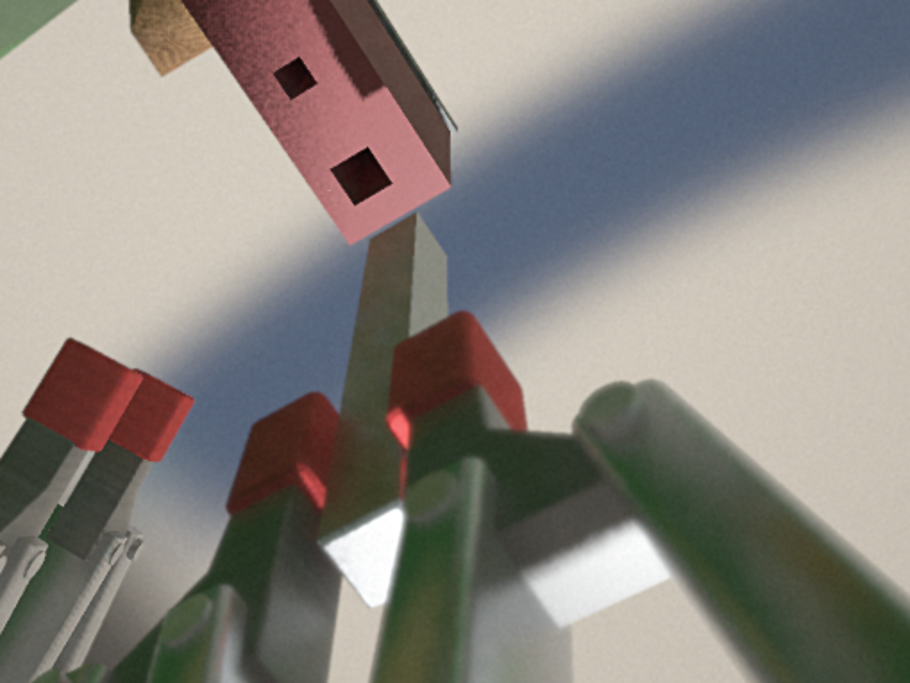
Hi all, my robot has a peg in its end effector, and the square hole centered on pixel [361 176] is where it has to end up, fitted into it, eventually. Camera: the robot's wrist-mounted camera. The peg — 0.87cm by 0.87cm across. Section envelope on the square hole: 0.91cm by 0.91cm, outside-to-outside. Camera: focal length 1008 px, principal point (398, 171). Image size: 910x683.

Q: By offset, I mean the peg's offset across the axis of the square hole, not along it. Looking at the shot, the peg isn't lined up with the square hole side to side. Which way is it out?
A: Right
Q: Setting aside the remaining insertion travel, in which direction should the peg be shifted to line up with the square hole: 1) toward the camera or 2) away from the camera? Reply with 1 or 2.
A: 2
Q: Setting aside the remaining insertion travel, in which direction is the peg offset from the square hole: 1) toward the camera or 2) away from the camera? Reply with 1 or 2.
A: 1
